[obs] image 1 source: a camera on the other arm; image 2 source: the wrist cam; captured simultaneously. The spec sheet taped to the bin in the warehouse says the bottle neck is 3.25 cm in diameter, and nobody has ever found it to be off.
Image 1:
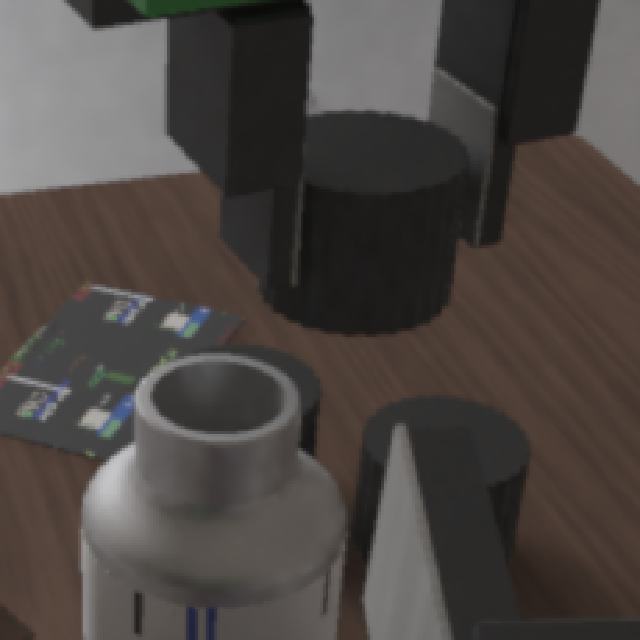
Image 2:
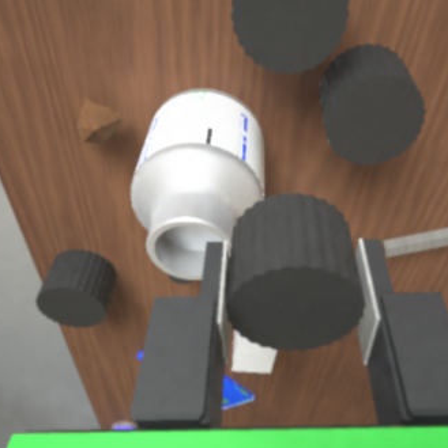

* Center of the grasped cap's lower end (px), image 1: (353, 288)
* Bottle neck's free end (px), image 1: (218, 396)
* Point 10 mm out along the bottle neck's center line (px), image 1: (220, 352)
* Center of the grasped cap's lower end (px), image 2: (290, 240)
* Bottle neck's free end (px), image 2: (190, 252)
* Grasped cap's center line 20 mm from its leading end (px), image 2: (293, 285)
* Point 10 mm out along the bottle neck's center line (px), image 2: (187, 272)
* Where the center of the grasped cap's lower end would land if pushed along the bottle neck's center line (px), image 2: (289, 221)
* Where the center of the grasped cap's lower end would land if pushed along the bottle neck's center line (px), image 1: (349, 327)

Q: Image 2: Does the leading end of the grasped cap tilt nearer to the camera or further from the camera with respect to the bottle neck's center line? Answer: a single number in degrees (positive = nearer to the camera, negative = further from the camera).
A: -0.5

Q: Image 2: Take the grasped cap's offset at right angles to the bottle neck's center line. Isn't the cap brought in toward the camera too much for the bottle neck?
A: Yes

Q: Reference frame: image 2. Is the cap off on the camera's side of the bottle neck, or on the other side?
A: the camera's side

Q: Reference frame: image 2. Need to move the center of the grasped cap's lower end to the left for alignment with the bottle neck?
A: Yes

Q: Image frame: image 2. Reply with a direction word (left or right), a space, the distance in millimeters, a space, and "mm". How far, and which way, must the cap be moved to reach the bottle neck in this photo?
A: left 34.6 mm
